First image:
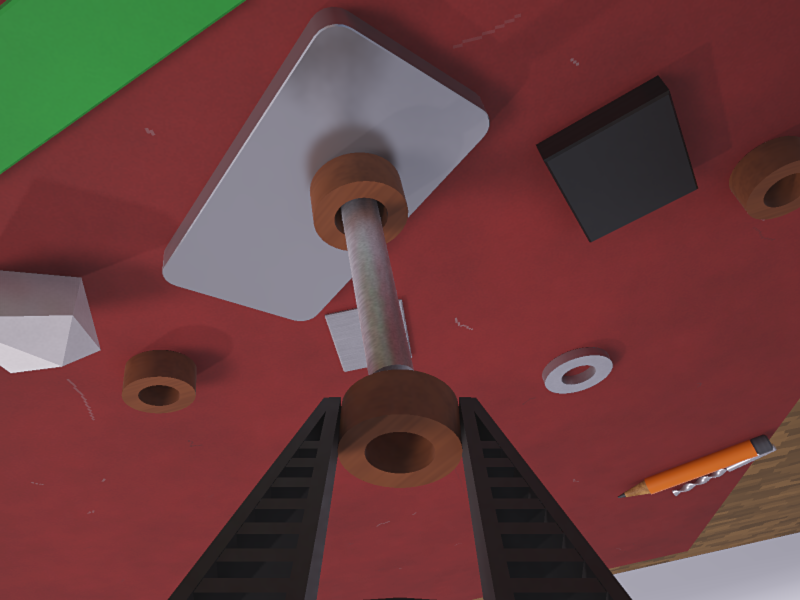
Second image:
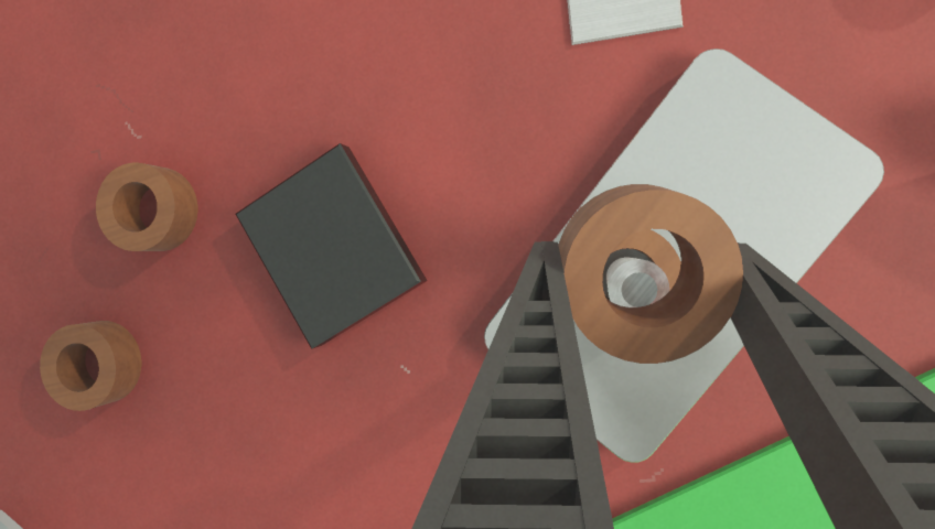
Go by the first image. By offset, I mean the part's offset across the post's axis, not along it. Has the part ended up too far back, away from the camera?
Yes
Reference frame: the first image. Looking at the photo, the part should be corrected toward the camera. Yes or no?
Yes
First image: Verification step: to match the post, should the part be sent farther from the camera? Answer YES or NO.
NO
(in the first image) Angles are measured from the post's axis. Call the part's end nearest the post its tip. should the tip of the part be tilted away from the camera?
no
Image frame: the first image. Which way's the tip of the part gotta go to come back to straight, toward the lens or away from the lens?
Toward
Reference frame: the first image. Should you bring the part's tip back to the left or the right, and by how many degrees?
The left, 9°
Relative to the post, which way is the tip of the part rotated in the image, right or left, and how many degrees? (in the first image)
Right, 9 degrees
